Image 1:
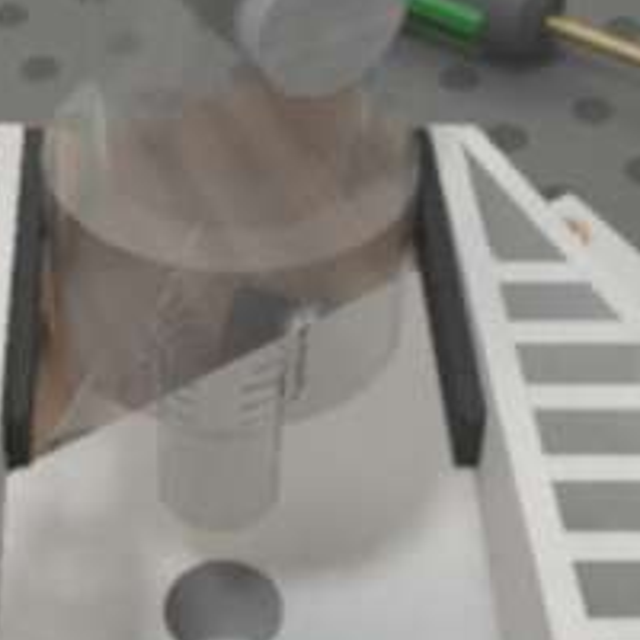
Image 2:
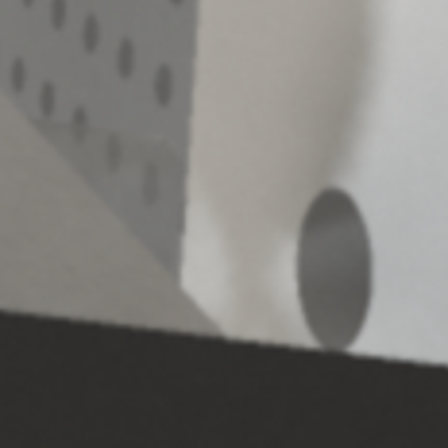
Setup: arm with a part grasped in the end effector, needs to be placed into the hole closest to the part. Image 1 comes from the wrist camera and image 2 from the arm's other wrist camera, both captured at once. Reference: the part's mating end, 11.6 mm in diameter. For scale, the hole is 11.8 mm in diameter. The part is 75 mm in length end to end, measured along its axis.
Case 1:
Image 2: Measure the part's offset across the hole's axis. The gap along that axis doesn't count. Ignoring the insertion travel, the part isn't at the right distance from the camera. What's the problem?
It's too far from the camera.
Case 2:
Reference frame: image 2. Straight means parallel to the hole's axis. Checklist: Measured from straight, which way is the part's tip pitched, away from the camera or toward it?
The tip is pitched 3° toward the camera.
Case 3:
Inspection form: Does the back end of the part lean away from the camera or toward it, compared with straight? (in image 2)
The back end leans 3° away from the camera.
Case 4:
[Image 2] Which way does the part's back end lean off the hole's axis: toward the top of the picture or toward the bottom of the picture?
Up
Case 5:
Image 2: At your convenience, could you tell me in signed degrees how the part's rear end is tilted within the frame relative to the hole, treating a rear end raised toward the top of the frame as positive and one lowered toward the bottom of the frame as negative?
+6°
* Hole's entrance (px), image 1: (223,609)
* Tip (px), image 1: (218,489)
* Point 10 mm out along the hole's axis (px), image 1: (222,548)
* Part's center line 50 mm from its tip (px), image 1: (233,60)
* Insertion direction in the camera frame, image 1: [0.04, 0.75, 0.67]
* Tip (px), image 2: (156,214)
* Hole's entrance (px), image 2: (333,269)
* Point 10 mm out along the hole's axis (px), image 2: (201,267)
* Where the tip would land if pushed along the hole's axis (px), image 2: (303,217)
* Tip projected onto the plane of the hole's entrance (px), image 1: (219,559)
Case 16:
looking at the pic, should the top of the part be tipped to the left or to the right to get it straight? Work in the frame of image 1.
left
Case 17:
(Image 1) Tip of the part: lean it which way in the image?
Right
